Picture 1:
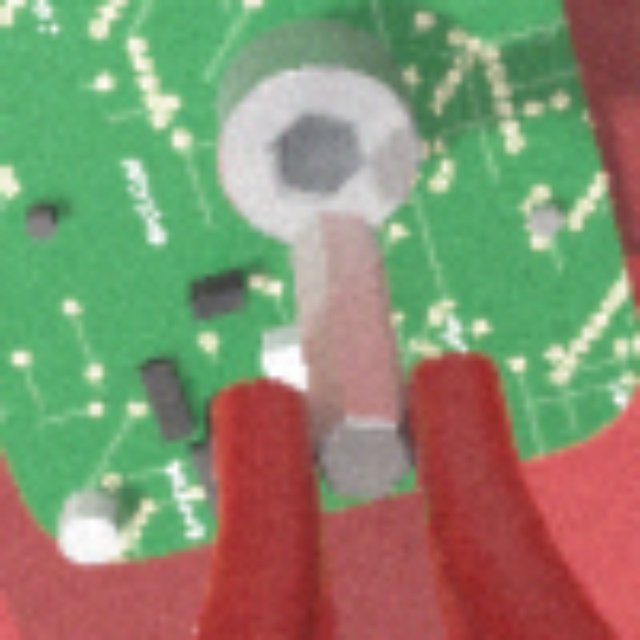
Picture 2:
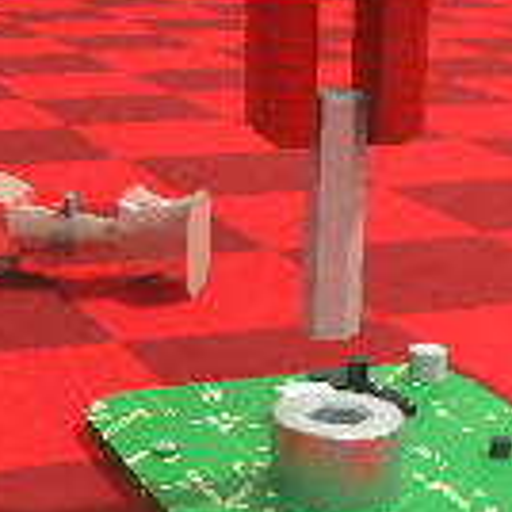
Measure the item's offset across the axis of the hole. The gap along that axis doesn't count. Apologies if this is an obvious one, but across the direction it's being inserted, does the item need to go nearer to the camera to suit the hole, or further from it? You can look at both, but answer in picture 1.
nearer

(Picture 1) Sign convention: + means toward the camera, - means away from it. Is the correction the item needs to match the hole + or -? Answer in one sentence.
The correction is +.
